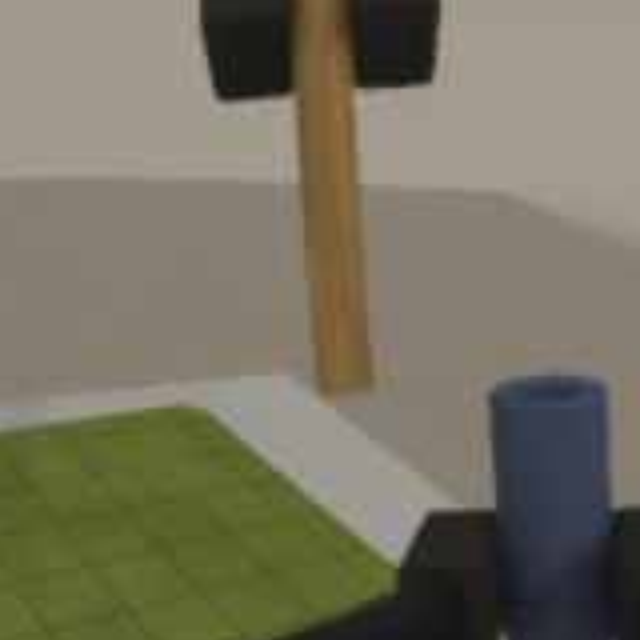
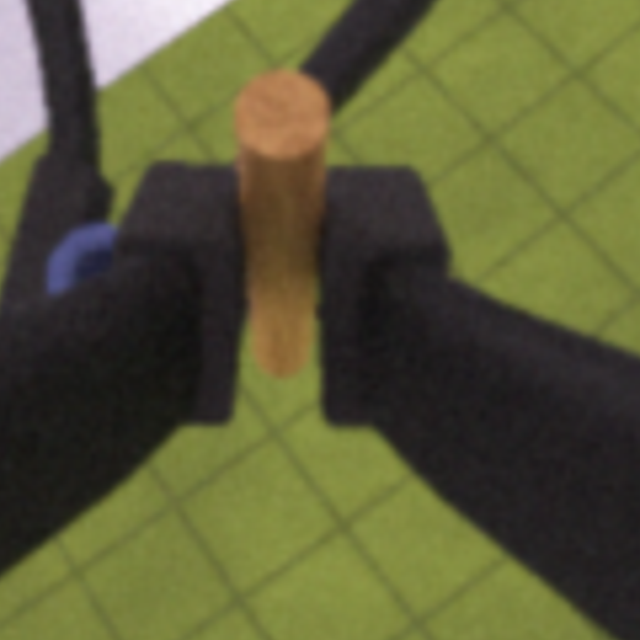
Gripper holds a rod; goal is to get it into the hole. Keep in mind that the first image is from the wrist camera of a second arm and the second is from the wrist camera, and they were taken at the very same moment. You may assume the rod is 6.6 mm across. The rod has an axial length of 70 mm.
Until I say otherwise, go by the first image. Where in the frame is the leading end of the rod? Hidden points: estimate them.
(346, 388)
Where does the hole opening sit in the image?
(548, 388)
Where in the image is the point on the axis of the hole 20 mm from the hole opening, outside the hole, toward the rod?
(539, 206)
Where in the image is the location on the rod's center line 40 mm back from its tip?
(321, 35)
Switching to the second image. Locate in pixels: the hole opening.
(100, 275)
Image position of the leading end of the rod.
(281, 350)
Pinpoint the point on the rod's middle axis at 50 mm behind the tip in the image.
(281, 210)
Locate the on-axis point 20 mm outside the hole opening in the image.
(79, 221)
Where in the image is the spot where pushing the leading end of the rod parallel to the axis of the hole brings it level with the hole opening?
(281, 350)
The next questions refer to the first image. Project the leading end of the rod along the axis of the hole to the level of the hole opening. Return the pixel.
(346, 389)
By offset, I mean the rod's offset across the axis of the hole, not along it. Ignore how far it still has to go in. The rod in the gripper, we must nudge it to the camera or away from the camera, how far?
To the camera, 6 mm.
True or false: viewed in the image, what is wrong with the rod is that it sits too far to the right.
False
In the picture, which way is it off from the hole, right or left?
left
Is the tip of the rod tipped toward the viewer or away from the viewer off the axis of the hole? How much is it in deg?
0°
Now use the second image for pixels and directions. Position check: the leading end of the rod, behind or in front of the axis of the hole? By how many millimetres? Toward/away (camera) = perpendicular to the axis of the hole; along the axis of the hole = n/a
In front, 14 mm
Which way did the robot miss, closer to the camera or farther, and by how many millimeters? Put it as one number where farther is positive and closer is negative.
-14 mm
